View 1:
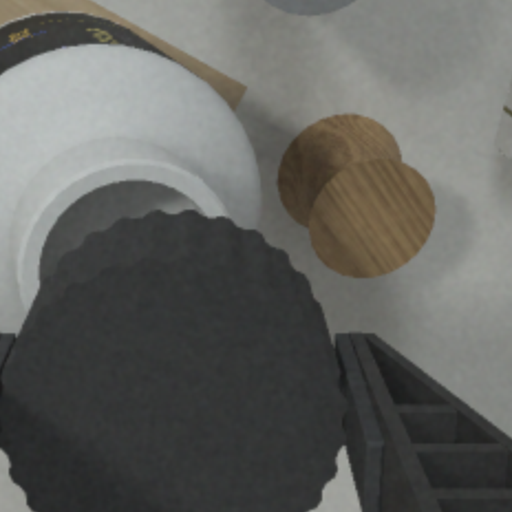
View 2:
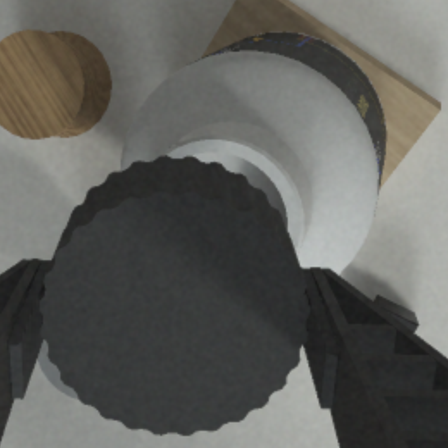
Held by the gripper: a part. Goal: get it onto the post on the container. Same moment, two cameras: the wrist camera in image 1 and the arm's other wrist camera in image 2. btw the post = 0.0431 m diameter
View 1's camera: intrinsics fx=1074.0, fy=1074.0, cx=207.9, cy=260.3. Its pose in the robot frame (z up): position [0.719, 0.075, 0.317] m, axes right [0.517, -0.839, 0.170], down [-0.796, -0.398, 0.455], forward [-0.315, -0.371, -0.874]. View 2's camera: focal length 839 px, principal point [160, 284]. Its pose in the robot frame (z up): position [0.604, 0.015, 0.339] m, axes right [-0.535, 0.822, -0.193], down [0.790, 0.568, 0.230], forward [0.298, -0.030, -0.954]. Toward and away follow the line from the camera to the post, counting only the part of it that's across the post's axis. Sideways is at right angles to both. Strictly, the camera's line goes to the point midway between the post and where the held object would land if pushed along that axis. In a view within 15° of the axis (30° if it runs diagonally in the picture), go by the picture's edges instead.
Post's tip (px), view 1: [131, 269]
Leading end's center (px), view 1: [176, 356]
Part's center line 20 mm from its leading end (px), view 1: [172, 412]
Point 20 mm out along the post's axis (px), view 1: [152, 307]
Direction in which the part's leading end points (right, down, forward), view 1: [0.00, -0.31, 0.95]
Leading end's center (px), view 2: [175, 271]
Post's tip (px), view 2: [216, 223]
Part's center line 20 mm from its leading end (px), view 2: [174, 312]
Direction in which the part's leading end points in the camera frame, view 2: [0.03, -0.40, 0.92]
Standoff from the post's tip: 38 mm
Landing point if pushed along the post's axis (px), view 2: [216, 218]
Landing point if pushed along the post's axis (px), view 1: [132, 275]

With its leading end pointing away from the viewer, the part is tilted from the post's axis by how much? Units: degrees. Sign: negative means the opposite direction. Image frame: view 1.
8

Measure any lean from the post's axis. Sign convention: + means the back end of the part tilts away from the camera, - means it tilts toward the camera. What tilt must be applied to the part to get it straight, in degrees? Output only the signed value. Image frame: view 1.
+8

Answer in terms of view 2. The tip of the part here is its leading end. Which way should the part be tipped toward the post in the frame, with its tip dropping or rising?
dropping
